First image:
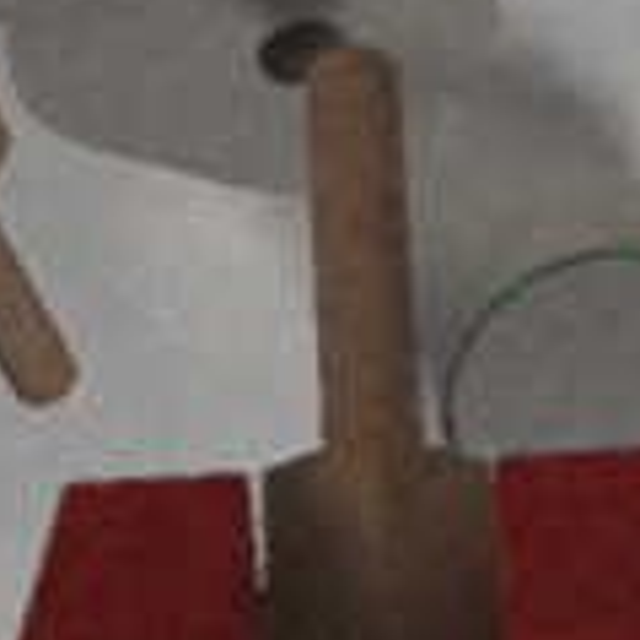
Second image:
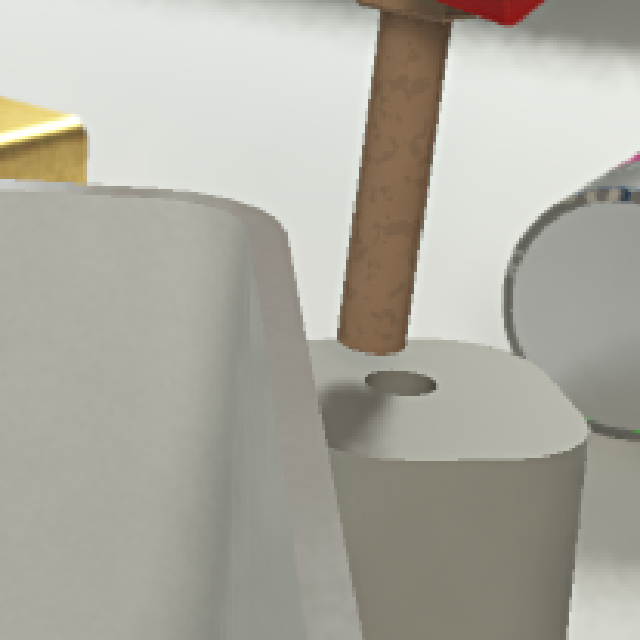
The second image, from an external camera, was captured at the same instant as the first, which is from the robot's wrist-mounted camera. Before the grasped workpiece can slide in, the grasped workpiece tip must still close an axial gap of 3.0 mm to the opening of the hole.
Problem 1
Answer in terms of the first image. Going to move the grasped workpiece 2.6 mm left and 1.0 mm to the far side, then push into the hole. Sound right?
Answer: No. Swing the grasped workpiece's rear end 4 degrees right, pivoting on its leading end. Then make that move, and guide it straight in.
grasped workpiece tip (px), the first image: (352, 77)
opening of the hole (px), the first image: (305, 54)
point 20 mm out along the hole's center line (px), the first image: (343, 334)
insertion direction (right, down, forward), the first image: [-0.14, -0.88, 0.45]
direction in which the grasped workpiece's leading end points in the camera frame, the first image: [-0.07, -0.88, 0.46]
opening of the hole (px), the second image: (400, 382)
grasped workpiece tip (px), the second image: (371, 340)
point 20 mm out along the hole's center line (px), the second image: (422, 140)
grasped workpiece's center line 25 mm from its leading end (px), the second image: (413, 39)
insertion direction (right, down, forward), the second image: [-0.06, 0.95, 0.30]
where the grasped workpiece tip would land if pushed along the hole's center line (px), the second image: (368, 376)
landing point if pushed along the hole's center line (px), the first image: (346, 37)
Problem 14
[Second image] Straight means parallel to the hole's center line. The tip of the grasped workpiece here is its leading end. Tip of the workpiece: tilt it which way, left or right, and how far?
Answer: 3° to the right
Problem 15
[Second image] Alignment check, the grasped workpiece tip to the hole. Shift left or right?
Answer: right
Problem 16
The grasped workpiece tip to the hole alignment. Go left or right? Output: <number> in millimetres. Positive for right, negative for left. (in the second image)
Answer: 2.6
